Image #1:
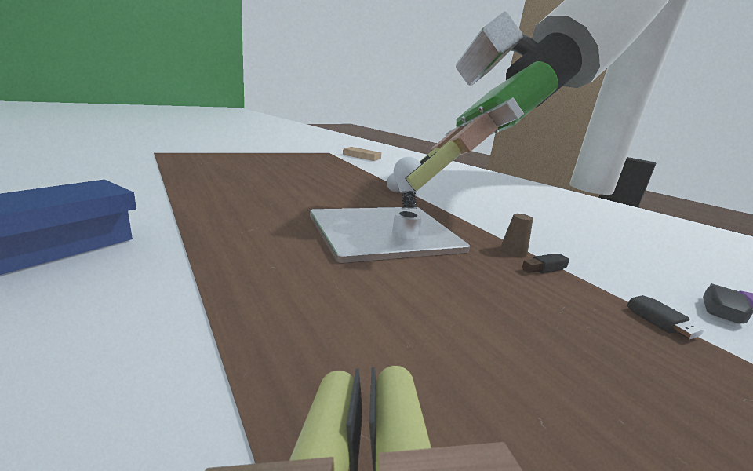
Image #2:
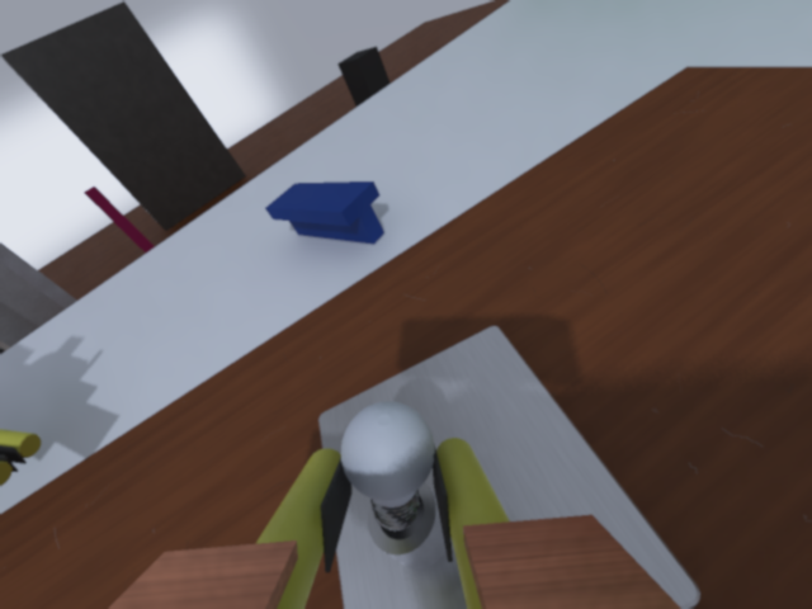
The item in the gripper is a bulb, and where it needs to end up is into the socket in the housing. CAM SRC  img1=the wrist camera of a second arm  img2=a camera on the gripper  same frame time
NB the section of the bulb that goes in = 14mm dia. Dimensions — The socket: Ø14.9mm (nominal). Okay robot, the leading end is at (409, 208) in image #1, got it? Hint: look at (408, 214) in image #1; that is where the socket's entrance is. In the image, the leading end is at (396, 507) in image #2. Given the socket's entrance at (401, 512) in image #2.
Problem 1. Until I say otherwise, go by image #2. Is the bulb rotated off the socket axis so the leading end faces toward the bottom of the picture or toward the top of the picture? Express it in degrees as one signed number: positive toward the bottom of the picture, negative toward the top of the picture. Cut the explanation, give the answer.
7.3

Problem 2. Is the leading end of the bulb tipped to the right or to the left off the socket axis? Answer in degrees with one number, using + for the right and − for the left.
-17.7

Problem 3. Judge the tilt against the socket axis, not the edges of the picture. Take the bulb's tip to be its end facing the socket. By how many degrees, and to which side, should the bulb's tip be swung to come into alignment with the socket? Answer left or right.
17.7 degrees, right
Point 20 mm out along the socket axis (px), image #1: (412, 190)
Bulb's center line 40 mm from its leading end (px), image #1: (407, 157)
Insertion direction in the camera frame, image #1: [-0.11, 0.92, 0.38]
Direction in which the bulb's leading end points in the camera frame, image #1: [0.04, 0.99, 0.10]
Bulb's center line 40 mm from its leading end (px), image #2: (384, 421)
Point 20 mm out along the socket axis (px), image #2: (374, 487)
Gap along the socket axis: 5 mm
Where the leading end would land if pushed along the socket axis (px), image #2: (402, 512)
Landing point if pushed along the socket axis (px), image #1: (408, 214)
